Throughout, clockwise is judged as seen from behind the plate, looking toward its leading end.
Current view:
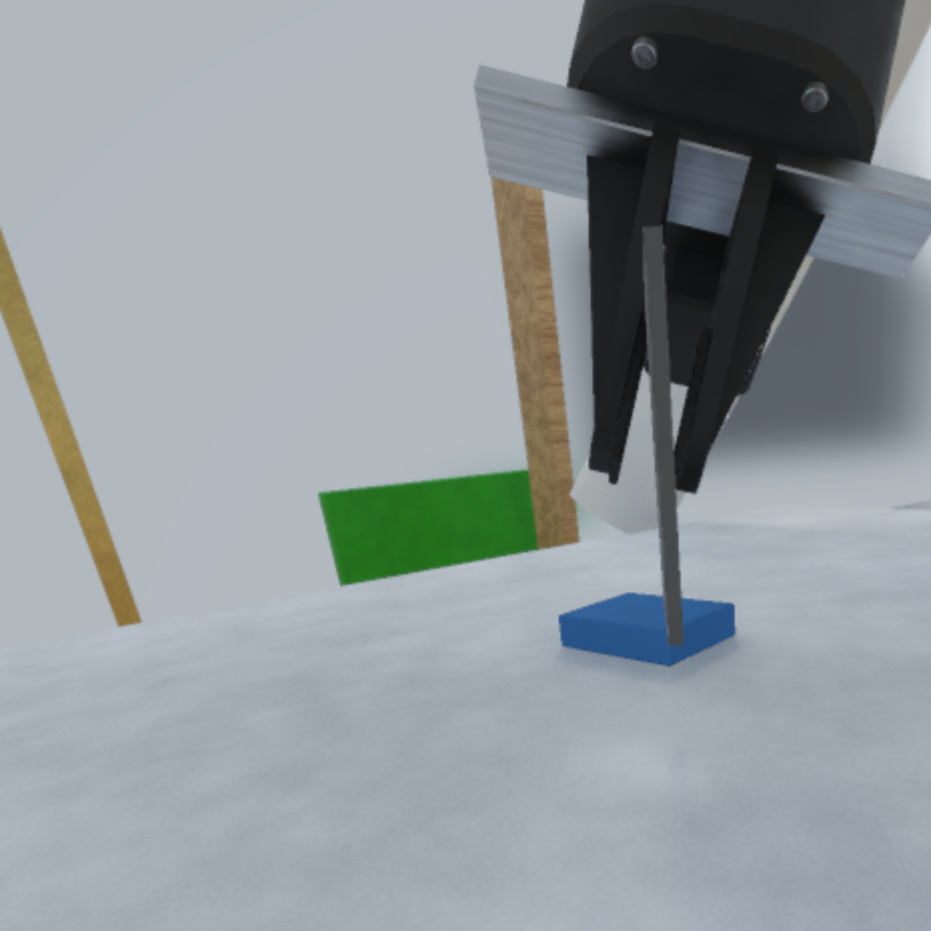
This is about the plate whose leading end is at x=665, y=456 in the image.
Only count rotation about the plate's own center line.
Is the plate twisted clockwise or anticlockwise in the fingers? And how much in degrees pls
clockwise, 17°

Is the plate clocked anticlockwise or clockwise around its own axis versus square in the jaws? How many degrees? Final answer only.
clockwise, 17°
